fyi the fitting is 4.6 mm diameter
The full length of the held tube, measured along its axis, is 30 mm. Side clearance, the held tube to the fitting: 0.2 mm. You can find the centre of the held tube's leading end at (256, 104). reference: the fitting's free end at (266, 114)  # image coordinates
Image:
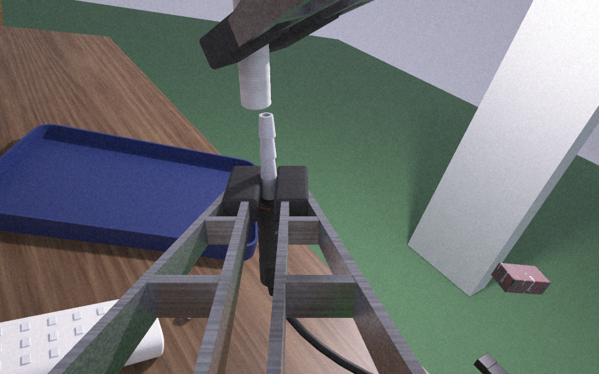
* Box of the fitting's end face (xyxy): [259, 112, 273, 117]
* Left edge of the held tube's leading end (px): (241, 104)
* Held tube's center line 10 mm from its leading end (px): (253, 65)
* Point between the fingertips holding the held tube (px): (246, 43)
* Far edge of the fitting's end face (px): (265, 112)
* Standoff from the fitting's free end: 2 mm
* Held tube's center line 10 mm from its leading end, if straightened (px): (253, 65)
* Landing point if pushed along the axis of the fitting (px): (256, 111)
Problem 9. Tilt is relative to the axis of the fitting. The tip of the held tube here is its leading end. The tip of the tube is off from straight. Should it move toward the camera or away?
toward
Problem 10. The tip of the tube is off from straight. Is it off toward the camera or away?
away
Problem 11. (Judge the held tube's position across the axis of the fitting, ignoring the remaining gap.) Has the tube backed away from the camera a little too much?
Yes
